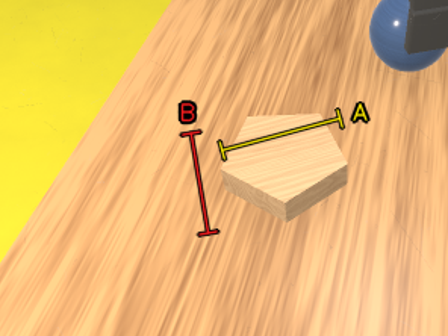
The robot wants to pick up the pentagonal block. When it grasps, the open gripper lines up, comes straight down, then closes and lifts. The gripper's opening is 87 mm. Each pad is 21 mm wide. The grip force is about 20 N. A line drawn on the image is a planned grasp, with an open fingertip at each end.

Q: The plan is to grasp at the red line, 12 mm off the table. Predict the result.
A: The fingers miss it, and close on air.
